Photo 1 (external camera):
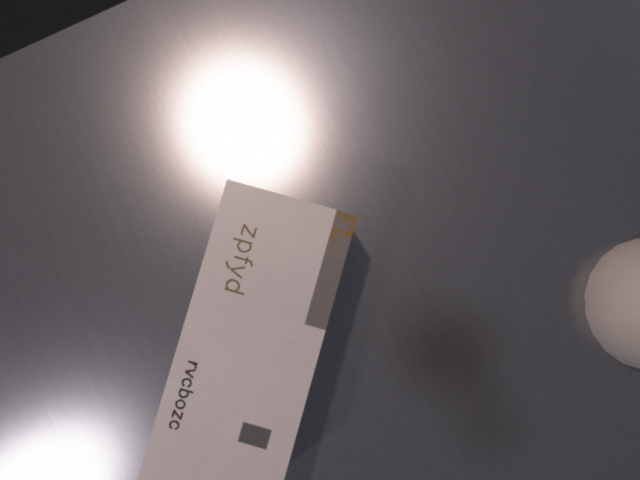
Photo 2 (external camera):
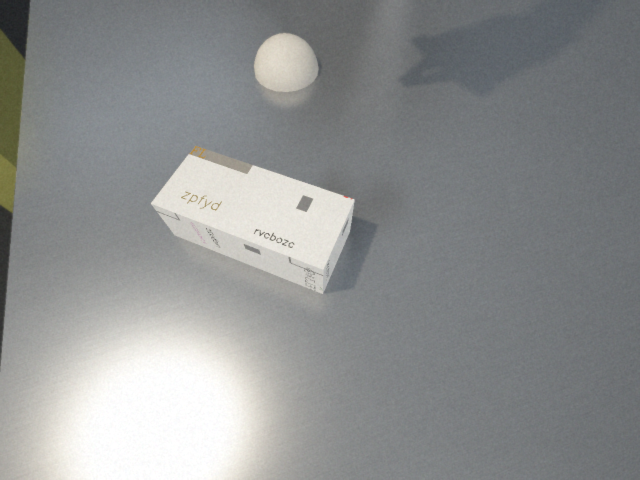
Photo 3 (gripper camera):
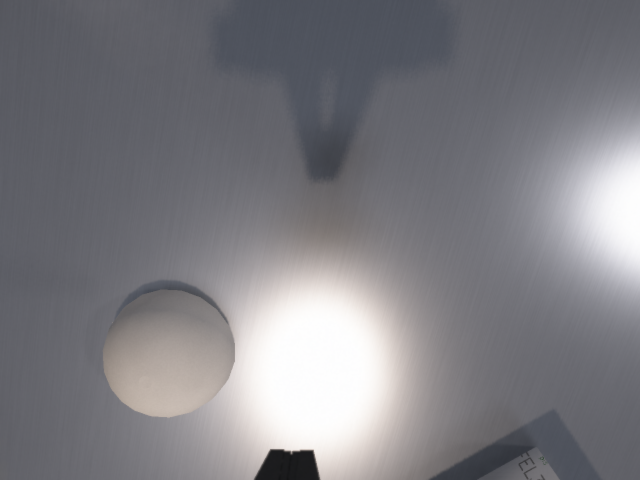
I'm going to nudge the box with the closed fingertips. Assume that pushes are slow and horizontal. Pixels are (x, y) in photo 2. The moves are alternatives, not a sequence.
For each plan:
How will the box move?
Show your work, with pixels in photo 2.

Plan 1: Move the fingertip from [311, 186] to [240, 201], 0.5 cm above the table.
Center of mass: [258, 218]
Looking along the push, its line passes 3.2 cm right of the center of mass.
Pushing on the right turns it counterclockwise.
Answer: It slides, and turns counterclockwise by about 15° (seen from above).

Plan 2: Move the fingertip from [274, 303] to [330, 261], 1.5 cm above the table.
Center of mass: [258, 218]
Looking along the push, its line passes 5.9 cm right of the center of mass.
Pushing on the right turns it counterclockwise.
Answer: It slides, and turns counterclockwise by about 20° (seen from above).

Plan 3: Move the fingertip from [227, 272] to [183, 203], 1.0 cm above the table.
Center of mass: [258, 218]
Looking along the push, its line passes 4.0 cm left of the center of mass.
Pushing on the left turns it clockwise.
Answer: It slides, and turns clockwise by about 20° (seen from above).
